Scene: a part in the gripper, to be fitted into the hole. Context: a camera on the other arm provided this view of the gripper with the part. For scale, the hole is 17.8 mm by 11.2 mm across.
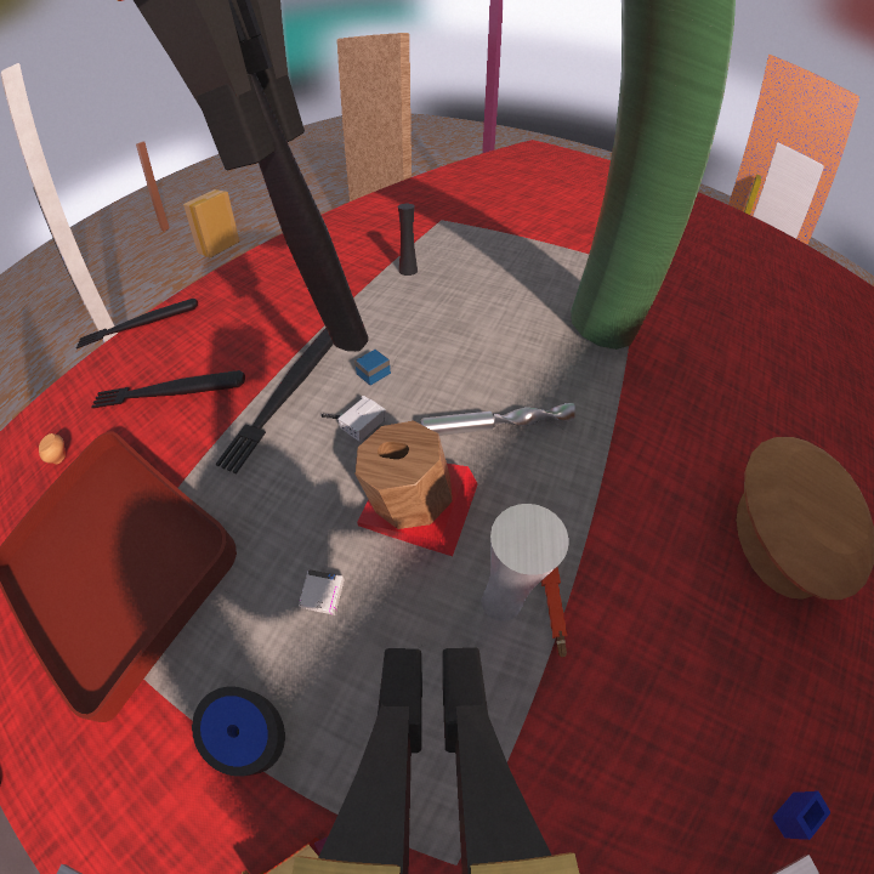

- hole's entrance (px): [393, 450]
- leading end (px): [353, 346]
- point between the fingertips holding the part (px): [266, 149]
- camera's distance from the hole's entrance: 23.2 cm
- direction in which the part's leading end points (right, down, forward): [0.14, 0.49, 0.86]
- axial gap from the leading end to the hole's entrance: 67 mm
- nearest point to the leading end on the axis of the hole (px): [352, 347]
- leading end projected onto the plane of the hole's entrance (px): [393, 449]
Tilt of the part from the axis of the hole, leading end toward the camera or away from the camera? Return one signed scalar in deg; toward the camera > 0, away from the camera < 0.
-13
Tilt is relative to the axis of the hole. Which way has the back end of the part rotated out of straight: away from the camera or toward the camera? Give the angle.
Toward the camera, 13°
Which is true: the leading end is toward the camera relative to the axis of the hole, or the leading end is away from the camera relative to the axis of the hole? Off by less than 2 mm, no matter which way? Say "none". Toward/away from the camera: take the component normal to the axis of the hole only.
none
